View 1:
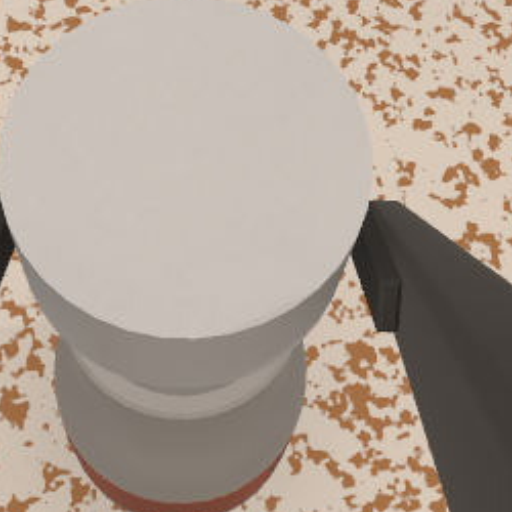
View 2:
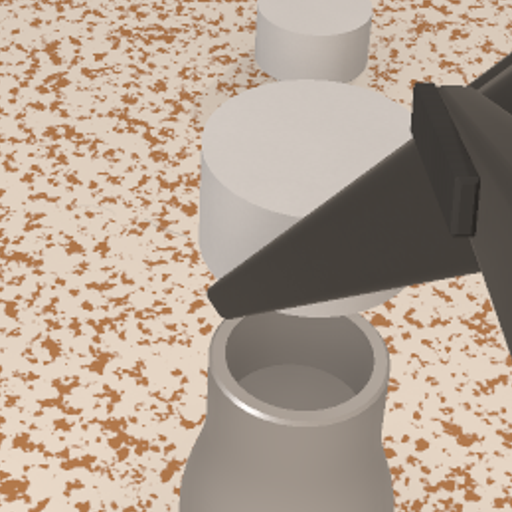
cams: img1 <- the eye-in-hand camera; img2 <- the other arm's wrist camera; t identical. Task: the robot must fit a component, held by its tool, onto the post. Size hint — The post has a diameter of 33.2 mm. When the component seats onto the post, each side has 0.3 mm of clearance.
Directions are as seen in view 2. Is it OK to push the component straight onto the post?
Yes. It's lined up and straight, so push it straight on.
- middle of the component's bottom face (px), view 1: (184, 228)
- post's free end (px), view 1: (182, 298)
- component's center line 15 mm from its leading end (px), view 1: (185, 177)
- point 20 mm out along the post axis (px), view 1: (183, 248)
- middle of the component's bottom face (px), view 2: (309, 240)
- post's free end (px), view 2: (299, 354)
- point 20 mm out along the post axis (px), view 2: (307, 271)
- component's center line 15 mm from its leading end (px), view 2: (315, 170)
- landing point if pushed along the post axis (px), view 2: (299, 354)
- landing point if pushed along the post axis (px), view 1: (182, 298)
